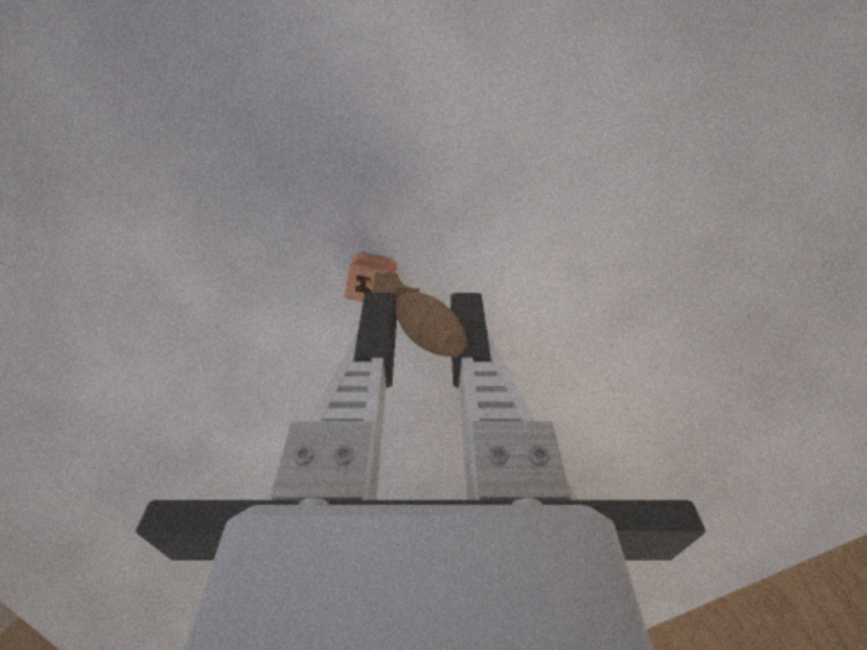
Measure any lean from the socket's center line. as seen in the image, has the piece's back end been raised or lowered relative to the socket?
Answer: it's been lowered.
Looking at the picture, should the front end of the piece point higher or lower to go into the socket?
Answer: lower
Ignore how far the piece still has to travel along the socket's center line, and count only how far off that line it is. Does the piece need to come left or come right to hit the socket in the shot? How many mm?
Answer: Left, 4.1 mm
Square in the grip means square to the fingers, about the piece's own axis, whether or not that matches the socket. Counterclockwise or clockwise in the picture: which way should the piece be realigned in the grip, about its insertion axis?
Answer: counterclockwise
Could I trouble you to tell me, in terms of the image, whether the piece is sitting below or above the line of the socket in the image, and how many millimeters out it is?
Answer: Above, 3.0 mm
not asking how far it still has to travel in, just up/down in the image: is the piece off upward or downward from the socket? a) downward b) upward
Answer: b
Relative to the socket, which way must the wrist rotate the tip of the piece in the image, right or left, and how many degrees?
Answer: Right, 28 degrees
